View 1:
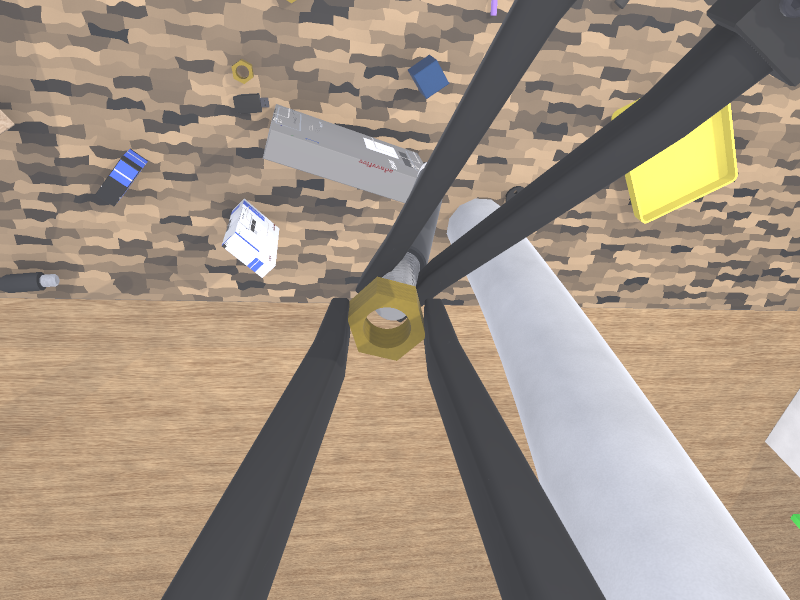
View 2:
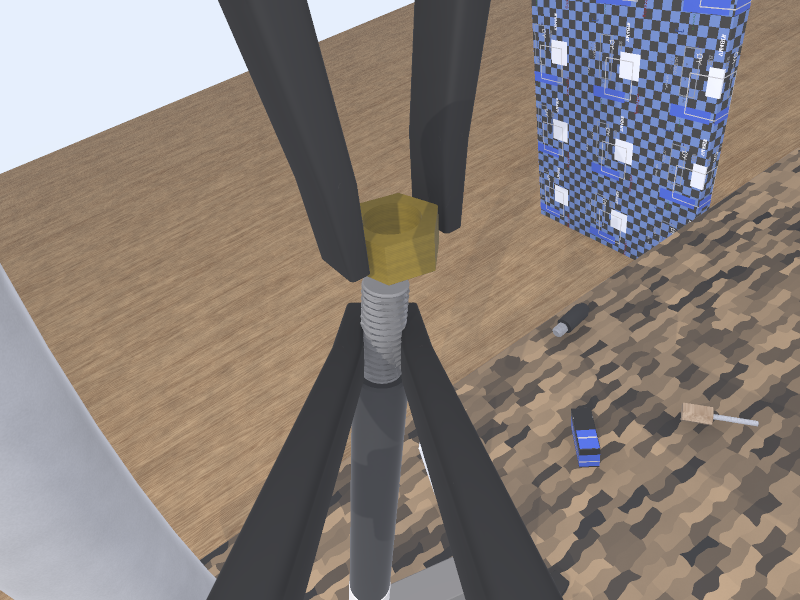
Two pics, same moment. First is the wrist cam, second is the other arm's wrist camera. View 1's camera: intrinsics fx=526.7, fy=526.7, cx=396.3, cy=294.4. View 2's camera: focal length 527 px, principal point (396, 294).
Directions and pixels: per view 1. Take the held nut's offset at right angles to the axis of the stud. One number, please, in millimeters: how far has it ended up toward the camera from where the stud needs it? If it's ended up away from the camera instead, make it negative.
+2.6 mm
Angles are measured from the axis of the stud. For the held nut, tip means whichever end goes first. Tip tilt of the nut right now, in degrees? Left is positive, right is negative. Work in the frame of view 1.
+9°
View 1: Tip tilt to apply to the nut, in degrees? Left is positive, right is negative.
-9°
